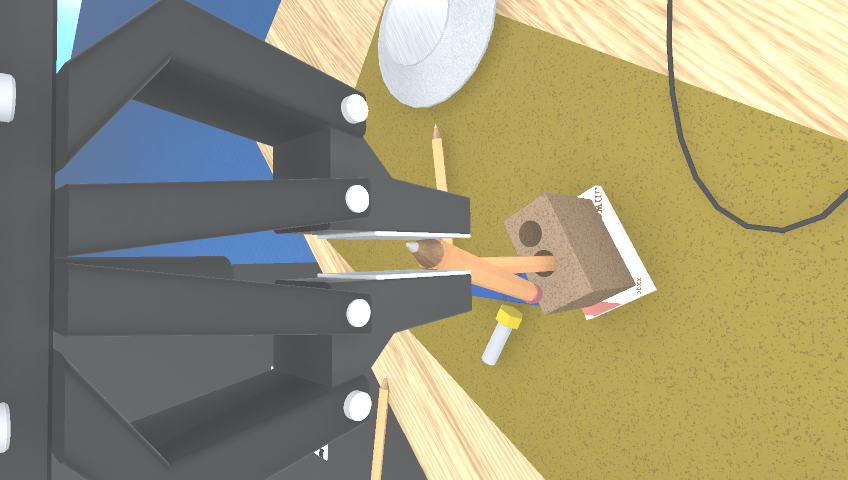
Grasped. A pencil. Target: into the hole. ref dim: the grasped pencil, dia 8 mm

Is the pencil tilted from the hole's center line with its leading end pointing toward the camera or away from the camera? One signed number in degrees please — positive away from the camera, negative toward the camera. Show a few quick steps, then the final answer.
Leading end at (533, 293)
50 mm back along its center line: (500, 280)
If it were straight, that would be at (456, 303)
The difference has a component of 38.3 px toward the camera
At about 2.33 px/mm, that's 38.3 / 2.33 = 16.4 mm
Its rear end leans asin(16.4 / 50) = 19° that way, so its leading end points away from the camera
Answer: 19

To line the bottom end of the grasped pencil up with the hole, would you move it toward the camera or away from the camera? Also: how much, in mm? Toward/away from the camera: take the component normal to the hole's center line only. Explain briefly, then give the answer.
Leading end at (533, 293), hole at (530, 233)
Gap along the axis ≈ 22.2 mm
Pushed straight in, it lands at (560, 290)
Its miss has a component of 26.9 px toward the camera
Scale that way ≈ 1.9 px/mm
Offset = 26.9 / 1.9 = 14.2 mm
Answer: Away, 14.2 mm

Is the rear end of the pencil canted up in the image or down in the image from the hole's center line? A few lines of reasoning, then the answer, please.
Leading end at (533, 293)
50 mm back along its center line: (500, 280)
If it were straight, that would be at (456, 303)
The difference has a component of 22.6 px up in the image
At about 2.95 px/mm, that's 22.6 / 2.95 = 7.7 mm
Its rear end leans asin(7.7 / 50) = 9° that way, so its leading end points down in the image
Answer: Up

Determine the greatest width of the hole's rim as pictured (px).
27 px

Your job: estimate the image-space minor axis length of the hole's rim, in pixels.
23 px

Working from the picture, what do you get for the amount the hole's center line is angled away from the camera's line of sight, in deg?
32°

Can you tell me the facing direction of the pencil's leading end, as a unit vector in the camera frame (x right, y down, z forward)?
[0.42, 0.19, 0.89]

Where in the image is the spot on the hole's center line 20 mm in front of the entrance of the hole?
(505, 232)

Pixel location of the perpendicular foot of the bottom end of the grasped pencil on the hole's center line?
(503, 232)
